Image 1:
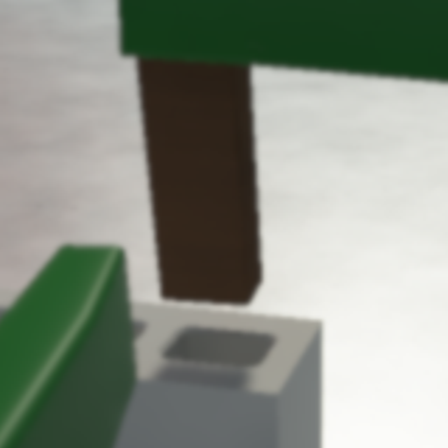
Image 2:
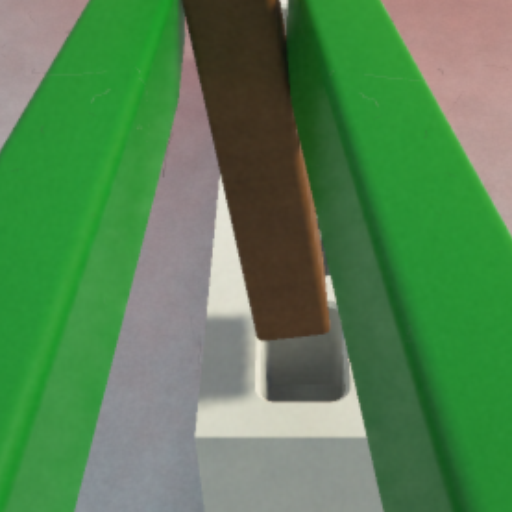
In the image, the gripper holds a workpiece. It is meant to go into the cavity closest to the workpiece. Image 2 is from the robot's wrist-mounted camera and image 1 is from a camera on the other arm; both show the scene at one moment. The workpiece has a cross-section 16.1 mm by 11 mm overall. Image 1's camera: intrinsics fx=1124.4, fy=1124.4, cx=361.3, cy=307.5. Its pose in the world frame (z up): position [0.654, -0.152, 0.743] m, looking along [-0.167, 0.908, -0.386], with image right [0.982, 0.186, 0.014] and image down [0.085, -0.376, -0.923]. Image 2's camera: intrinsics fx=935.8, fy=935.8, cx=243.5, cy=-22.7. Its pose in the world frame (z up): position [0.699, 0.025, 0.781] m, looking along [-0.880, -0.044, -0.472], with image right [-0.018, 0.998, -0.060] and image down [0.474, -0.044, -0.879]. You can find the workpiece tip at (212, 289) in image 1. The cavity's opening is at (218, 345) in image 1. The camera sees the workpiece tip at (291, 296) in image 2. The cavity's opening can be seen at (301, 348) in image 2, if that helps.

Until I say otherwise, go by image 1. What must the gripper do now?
Tilt the workpiece's top 2° right and 5° away from the camera, pivoting on its tip. Twist it 2° clockwise, as seen from its top. Move the workpiece 1 mm away from the camera. Then push it straight in.
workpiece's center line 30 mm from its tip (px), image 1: (199, 126)
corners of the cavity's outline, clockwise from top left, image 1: (183, 326), (277, 336), (256, 366), (157, 355)
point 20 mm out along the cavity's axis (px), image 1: (214, 241)
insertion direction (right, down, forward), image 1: [-0.01, 0.92, 0.39]
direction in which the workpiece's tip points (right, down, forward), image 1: [0.01, 0.88, 0.48]
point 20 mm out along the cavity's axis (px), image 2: (297, 256)
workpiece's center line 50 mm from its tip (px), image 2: (238, 21)
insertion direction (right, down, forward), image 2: [0.06, 0.88, 0.47]
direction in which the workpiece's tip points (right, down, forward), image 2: [0.16, 0.87, 0.46]
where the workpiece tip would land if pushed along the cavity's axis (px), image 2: (293, 347)
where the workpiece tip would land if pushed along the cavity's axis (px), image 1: (215, 348)
